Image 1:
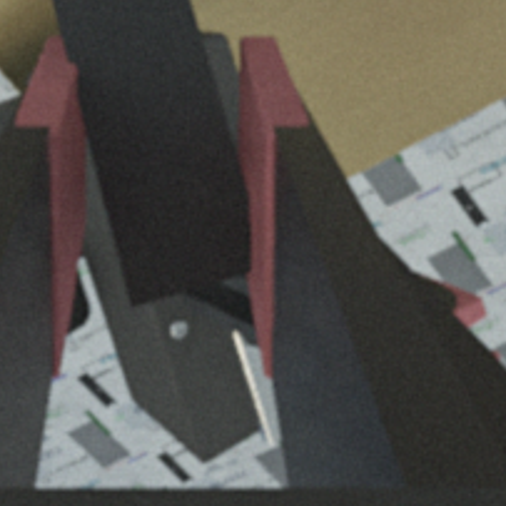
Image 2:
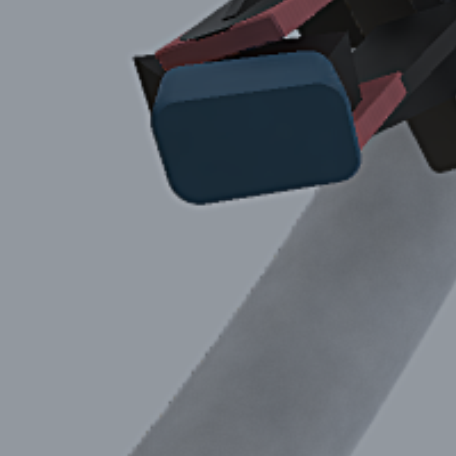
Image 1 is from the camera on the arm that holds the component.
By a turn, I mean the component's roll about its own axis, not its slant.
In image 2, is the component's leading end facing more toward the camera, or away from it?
toward

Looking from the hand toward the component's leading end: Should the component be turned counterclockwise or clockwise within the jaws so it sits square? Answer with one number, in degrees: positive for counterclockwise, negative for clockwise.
-16

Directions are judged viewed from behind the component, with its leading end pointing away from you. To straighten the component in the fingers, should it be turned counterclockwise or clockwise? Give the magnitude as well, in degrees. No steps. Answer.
clockwise, 16°
